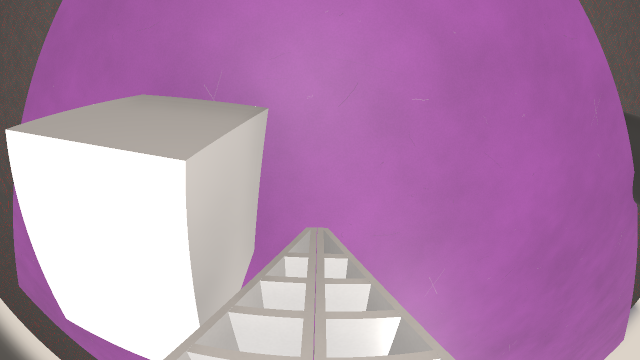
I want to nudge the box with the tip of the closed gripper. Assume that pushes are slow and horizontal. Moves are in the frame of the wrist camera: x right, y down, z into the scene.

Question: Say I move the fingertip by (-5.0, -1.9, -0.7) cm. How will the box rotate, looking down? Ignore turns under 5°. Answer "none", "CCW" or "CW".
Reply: CCW

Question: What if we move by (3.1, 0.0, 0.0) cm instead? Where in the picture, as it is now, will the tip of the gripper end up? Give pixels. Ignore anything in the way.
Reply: (398, 239)

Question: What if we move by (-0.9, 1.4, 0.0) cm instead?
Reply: (293, 277)
